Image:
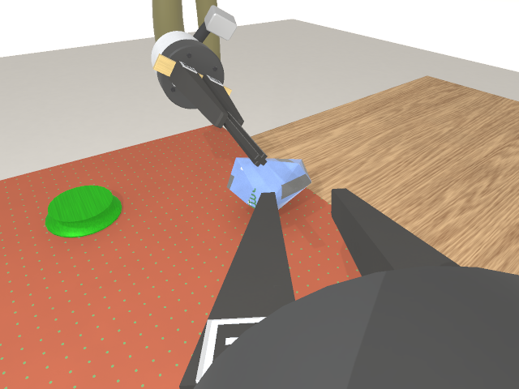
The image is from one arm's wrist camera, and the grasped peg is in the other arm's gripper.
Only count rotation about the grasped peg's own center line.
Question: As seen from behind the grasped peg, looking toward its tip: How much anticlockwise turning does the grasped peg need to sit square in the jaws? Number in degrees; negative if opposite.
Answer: -14

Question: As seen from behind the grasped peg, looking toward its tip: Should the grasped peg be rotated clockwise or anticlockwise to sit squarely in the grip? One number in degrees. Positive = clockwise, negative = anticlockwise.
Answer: 14
